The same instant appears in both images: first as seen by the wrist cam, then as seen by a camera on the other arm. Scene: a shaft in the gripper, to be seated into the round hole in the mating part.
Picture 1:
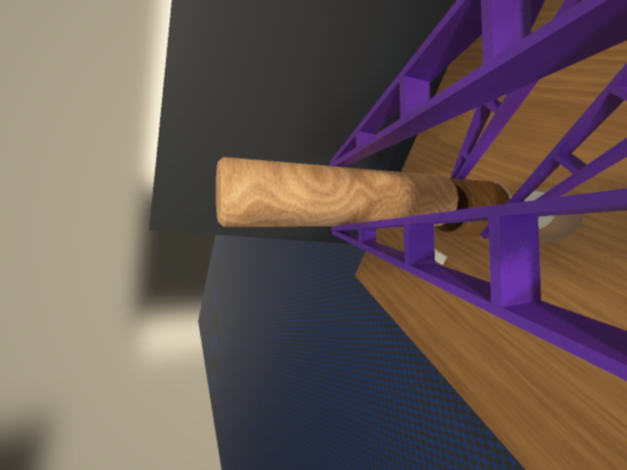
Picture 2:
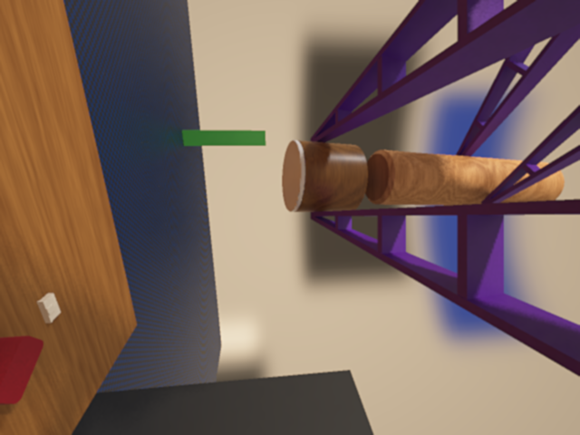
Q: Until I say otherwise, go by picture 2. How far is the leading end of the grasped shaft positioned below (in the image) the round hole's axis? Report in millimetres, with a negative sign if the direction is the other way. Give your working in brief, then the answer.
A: Tip at [374, 177], round hole at [350, 179]
Gap along the axis ≈ 11.5 mm
Pushed straight in, it lands at [355, 176]
Its miss has a component of 2.8 px toward the top of the picture
Scale that way ≈ 1.88 px/mm
Offset = 2.8 / 1.88 = 1.5 mm
Answer: -1.5
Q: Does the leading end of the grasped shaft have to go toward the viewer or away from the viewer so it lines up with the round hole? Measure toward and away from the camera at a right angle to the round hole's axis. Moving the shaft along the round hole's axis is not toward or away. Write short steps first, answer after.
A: Picture 2: tip at [374, 177], round hole at [350, 179]
Picture 1: tip at [439, 201], round hole at [447, 208]
Let g be the gap along the axis, d the offset away from picture 2's camera, and s the offset downward in picture 2
s ≈ -1.5 mm
In picture 2 it looks 12.8 mm out along the axis: 0.88 g - 0.47 d = 12.8
In picture 1 it looks -3.9 mm across the axis (down is positive): 0.84 d - 0.55 s = -3.9
Solving: g = 11.5 mm, d = -5.6 mm
Answer: Away
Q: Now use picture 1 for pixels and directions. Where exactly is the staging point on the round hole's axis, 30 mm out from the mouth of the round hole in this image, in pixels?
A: [408, 206]
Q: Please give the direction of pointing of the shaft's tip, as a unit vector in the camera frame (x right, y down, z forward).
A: [0.92, -0.01, 0.39]
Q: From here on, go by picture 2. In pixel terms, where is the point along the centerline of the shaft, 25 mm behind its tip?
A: [413, 179]
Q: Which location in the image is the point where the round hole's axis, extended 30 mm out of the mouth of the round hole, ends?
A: [397, 181]
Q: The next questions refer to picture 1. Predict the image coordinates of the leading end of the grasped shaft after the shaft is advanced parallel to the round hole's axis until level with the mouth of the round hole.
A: [453, 201]
